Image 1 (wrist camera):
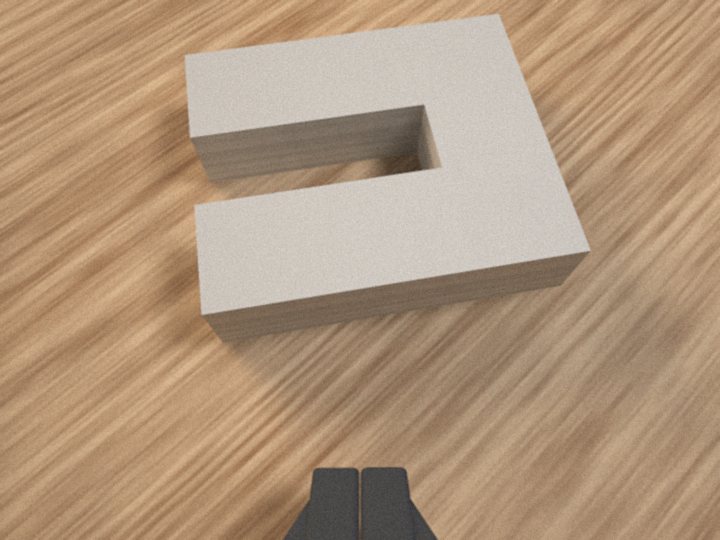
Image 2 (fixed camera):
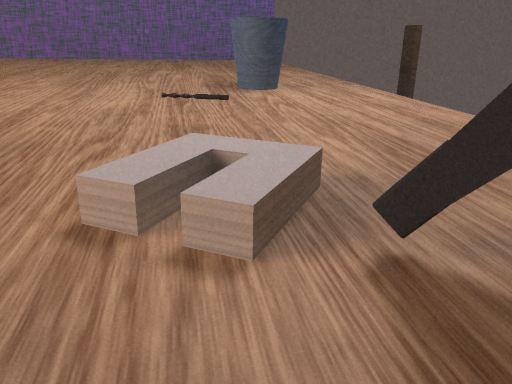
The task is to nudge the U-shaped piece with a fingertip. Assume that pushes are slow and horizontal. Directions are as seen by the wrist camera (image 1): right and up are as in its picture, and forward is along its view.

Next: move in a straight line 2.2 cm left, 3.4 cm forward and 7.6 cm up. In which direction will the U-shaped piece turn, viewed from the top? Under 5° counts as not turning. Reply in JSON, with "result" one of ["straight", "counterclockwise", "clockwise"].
{"result": "clockwise"}

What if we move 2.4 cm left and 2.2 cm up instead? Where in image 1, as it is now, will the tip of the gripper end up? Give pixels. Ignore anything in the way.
(233, 385)
